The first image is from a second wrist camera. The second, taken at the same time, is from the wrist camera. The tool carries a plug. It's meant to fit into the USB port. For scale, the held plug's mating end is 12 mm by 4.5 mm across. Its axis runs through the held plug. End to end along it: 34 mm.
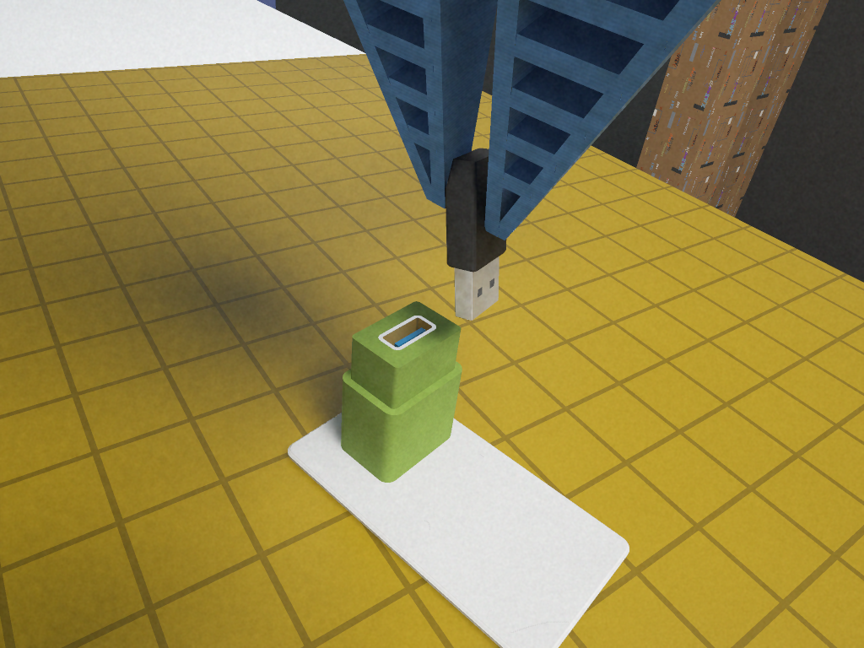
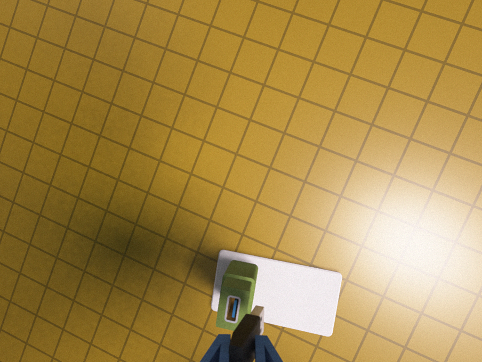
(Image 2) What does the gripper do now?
Swing the plug's back end 12° right, pivoting on its tip. Turn it 7° clockwise, as seen from its back end. Shift the plug 14.5 mm left and 6.5 mm to the far side. Then guide it straight in.
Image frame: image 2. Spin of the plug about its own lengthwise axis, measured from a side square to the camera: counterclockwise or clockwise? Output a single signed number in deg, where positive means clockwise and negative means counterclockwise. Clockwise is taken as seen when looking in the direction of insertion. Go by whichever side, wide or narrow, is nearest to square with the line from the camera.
-27
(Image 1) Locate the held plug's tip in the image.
(477, 308)
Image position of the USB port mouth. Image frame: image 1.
(407, 332)
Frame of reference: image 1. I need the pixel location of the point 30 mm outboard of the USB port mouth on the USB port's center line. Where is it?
(419, 221)
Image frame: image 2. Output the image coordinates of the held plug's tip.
(259, 318)
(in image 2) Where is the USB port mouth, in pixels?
(232, 309)
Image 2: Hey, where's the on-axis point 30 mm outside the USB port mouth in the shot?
(221, 344)
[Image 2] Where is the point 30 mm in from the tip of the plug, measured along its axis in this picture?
(239, 354)
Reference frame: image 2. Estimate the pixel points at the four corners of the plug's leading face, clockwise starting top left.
(255, 304), (264, 306), (263, 331), (254, 329)
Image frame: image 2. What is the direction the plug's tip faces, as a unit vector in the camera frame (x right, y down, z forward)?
[0.33, 0.03, 0.95]
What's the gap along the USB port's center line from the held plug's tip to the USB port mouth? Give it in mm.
12.7 mm
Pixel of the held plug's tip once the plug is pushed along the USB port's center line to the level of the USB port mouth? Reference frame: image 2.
(261, 305)
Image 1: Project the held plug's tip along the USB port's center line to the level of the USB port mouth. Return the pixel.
(469, 352)
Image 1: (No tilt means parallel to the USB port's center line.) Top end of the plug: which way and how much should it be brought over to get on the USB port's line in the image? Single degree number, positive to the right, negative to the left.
8°
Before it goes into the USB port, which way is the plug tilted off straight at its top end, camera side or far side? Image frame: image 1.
Far side
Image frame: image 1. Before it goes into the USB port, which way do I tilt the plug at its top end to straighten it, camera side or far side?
Camera side
